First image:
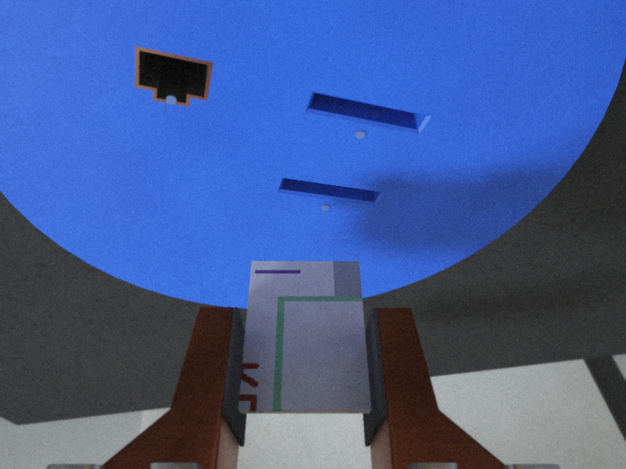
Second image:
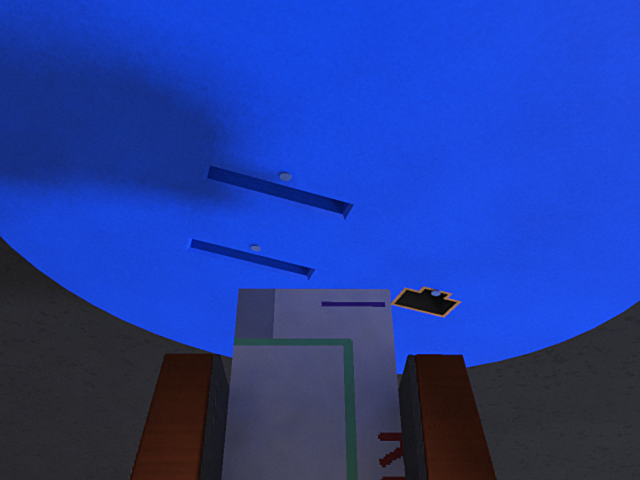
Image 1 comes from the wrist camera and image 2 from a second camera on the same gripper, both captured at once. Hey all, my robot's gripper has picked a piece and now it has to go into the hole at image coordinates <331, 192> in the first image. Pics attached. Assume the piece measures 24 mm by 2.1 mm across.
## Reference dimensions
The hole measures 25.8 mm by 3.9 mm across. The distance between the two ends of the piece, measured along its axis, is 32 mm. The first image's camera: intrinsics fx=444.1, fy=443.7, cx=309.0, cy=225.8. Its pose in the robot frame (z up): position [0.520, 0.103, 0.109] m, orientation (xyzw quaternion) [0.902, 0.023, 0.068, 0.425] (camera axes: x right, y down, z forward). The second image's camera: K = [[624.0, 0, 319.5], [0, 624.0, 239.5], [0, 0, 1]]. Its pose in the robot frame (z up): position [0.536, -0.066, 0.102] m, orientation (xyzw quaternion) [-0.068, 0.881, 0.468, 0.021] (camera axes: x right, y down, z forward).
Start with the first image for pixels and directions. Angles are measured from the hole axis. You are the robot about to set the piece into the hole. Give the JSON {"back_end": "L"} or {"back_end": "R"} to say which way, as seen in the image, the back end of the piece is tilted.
{"back_end": "L"}
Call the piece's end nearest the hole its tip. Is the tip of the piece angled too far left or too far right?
Too far right
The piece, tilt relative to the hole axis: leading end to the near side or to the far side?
Near side
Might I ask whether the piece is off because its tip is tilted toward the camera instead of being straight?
Yes
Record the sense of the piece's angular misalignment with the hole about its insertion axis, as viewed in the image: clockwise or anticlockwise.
anticlockwise
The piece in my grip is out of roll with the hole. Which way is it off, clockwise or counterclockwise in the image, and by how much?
Counterclockwise, by 17°.
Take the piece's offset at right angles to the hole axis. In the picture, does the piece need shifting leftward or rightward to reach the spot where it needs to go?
It needs shifting rightward.
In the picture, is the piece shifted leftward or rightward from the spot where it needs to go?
It's shifted leftward.
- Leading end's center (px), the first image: (305, 262)
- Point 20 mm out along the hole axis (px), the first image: (343, 256)
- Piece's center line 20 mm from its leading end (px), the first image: (305, 348)
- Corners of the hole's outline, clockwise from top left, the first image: (284, 180), (381, 193), (375, 204), (280, 191)
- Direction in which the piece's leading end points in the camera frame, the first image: [0.00, -0.80, 0.60]
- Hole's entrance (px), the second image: (278, 193)
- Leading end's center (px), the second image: (314, 291)
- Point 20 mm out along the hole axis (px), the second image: (261, 289)
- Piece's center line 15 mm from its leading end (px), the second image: (313, 378)
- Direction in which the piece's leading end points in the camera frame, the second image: [0.00, -0.80, 0.60]
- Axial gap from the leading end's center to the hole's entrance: 20.0 mm
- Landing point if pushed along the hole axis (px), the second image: (326, 193)
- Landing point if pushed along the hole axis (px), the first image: (297, 197)
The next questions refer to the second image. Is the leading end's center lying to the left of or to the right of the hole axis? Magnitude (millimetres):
8.5 mm right
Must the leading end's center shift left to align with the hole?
Yes
